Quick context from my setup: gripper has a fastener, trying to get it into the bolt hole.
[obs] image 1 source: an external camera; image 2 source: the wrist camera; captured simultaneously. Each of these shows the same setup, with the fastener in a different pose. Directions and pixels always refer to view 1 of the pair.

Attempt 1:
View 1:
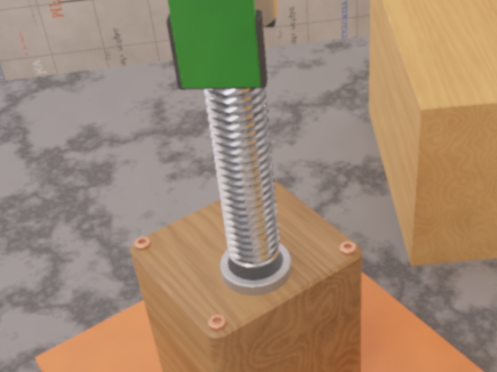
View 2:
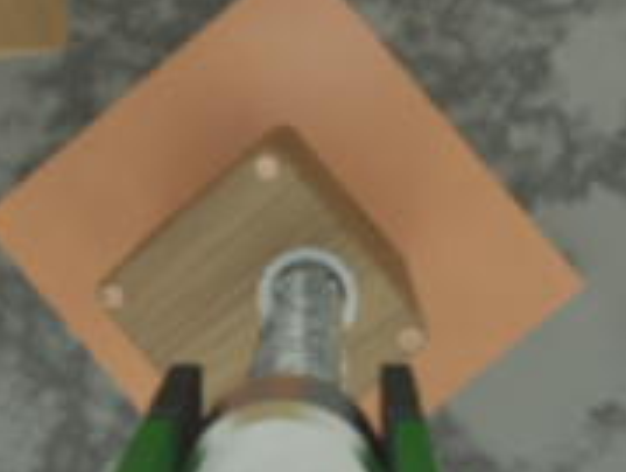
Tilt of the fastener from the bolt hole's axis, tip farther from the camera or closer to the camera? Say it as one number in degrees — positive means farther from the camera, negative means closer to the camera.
0

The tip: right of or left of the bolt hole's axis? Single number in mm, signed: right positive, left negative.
0.0

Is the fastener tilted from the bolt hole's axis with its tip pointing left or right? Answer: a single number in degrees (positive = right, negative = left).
0

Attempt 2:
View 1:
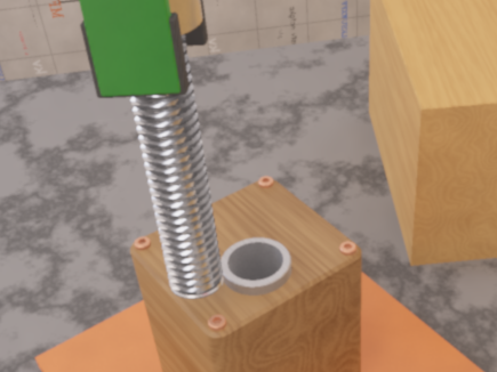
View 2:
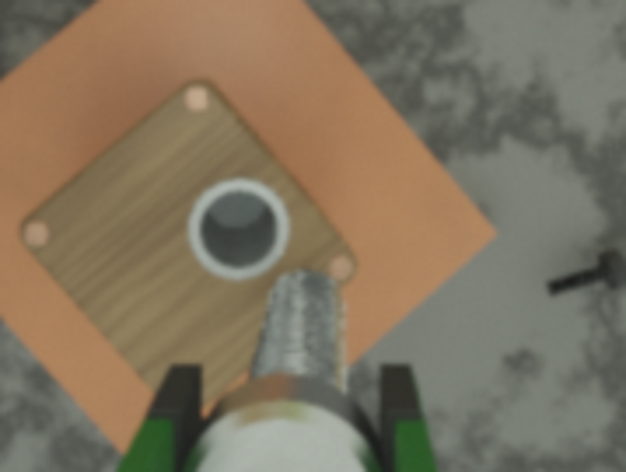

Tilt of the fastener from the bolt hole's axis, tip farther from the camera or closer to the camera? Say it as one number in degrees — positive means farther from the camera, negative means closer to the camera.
-7

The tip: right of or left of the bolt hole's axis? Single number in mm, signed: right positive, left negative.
-22.5

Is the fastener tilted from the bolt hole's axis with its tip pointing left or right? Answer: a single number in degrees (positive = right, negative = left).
0

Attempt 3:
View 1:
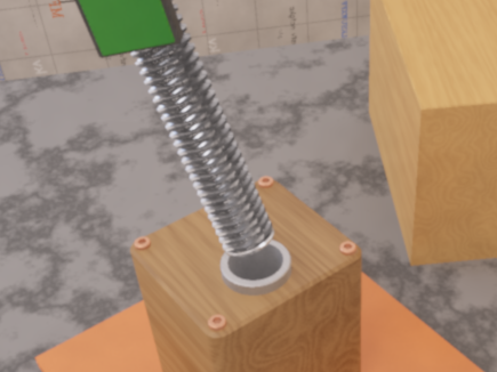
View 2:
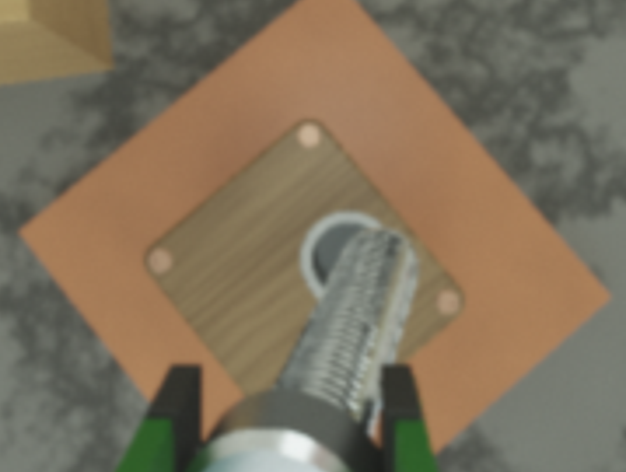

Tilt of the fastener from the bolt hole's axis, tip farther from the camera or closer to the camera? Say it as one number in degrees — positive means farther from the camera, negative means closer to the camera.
-15

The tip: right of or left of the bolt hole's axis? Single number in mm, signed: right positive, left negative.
-1.1

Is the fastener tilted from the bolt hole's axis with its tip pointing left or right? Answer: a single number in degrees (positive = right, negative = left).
16

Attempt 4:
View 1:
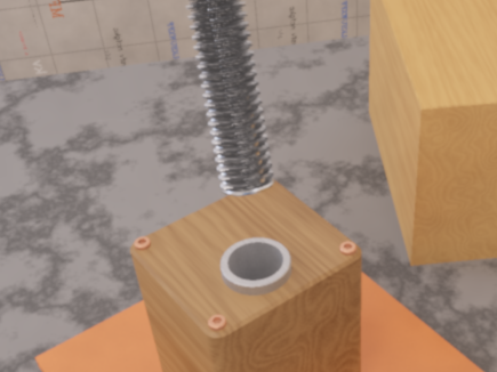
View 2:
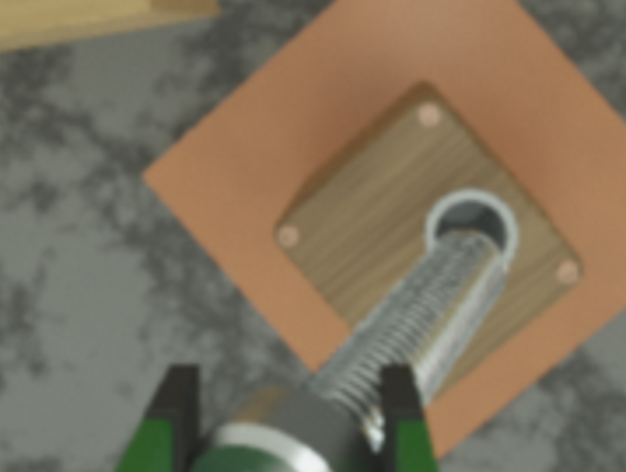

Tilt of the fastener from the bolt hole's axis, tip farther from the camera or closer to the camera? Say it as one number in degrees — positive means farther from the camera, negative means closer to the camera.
-21

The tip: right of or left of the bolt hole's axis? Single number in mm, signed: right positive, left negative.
0.5

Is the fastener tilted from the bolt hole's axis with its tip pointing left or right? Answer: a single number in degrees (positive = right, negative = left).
3

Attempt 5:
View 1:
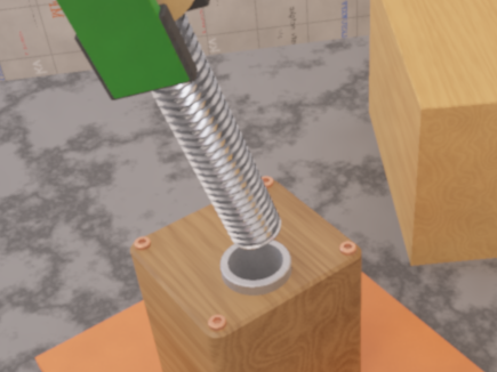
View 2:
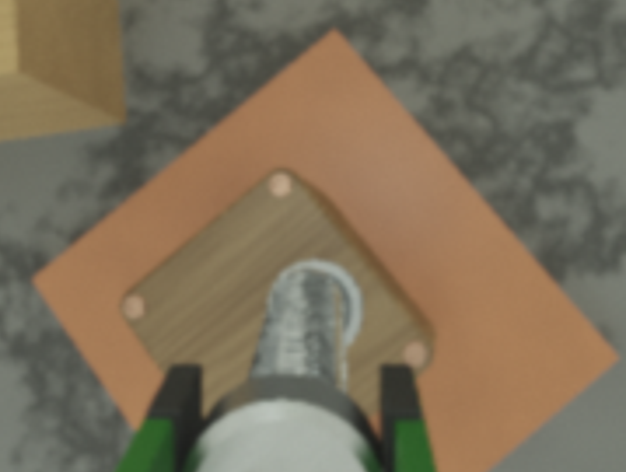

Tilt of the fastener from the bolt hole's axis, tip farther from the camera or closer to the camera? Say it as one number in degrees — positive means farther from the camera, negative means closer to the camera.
4

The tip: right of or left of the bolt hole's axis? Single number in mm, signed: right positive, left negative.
1.9

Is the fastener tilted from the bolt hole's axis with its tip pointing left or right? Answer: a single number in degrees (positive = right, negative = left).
15
